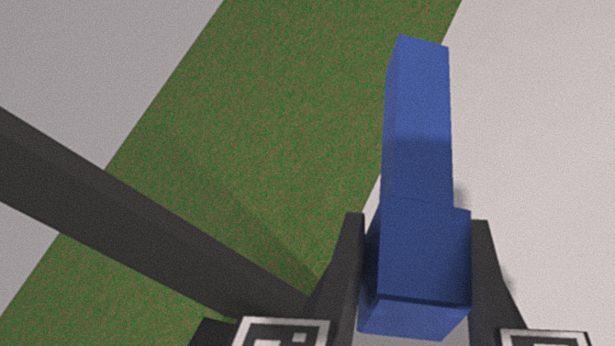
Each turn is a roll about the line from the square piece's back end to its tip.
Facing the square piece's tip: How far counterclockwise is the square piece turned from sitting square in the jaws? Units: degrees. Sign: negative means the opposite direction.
14
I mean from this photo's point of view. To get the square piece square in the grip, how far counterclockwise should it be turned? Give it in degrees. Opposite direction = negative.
14
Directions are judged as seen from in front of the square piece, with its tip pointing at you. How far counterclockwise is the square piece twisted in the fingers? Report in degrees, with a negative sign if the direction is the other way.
14
